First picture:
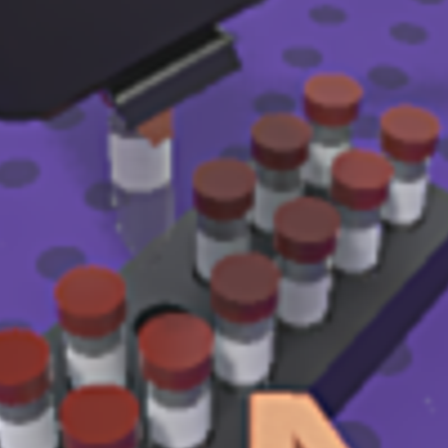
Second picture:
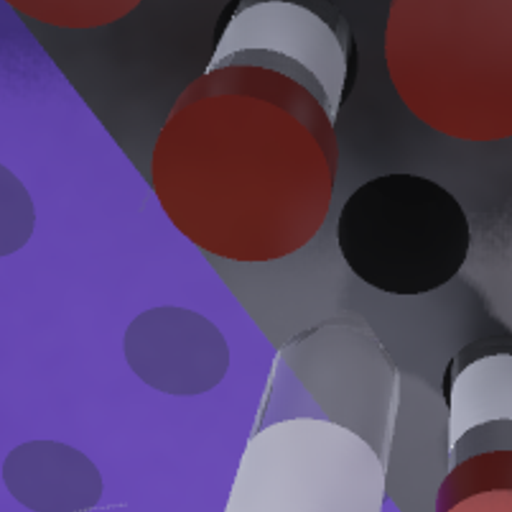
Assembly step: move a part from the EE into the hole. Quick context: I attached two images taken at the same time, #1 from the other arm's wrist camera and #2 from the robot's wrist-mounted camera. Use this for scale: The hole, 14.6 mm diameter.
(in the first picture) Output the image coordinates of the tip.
(147, 265)
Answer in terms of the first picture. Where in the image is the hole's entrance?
(163, 325)
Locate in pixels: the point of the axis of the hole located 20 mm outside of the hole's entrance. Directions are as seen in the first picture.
(161, 263)
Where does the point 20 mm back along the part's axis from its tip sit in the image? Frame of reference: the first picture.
(143, 195)
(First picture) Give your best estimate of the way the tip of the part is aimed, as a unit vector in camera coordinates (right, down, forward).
[0.02, 0.71, 0.71]
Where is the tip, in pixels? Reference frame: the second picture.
(350, 322)
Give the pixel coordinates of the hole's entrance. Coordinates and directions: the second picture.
(403, 236)
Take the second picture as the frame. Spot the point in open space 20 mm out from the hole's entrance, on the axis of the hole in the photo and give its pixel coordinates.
(393, 329)
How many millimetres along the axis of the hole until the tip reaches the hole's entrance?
16.0 mm
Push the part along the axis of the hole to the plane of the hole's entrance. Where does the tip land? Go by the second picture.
(362, 249)
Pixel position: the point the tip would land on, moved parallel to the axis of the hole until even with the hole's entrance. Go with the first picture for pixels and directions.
(150, 314)
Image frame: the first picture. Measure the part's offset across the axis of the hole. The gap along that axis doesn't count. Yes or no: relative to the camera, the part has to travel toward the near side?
Yes
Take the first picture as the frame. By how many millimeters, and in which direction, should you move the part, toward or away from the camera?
3.9 mm toward the camera
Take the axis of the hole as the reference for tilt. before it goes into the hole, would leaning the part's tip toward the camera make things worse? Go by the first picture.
yes
